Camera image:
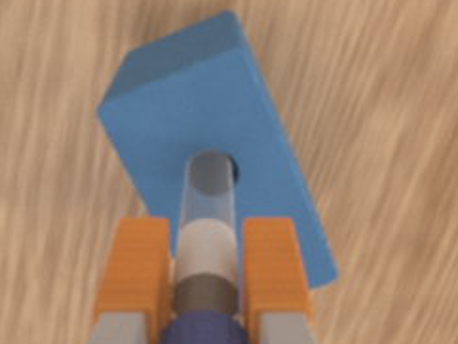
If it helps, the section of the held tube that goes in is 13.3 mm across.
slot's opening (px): (213, 174)
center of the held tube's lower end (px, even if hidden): (208, 167)
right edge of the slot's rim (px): (239, 173)
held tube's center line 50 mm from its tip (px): (205, 290)
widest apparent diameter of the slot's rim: 52 px
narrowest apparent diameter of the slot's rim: 46 px
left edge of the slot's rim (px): (187, 174)
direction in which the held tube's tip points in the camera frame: [0.00, -0.31, 0.95]
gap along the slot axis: 1 mm
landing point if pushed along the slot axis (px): (208, 165)
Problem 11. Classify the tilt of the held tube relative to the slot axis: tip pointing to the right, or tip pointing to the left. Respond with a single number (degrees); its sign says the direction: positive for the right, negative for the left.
1
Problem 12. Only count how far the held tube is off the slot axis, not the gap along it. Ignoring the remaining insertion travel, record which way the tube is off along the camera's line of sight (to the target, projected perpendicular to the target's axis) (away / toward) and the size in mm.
Toward, 3 mm
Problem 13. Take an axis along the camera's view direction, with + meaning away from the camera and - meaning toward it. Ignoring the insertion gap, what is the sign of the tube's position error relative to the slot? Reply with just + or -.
-
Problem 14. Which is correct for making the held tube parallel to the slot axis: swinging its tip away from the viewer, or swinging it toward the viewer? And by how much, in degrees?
0 deg
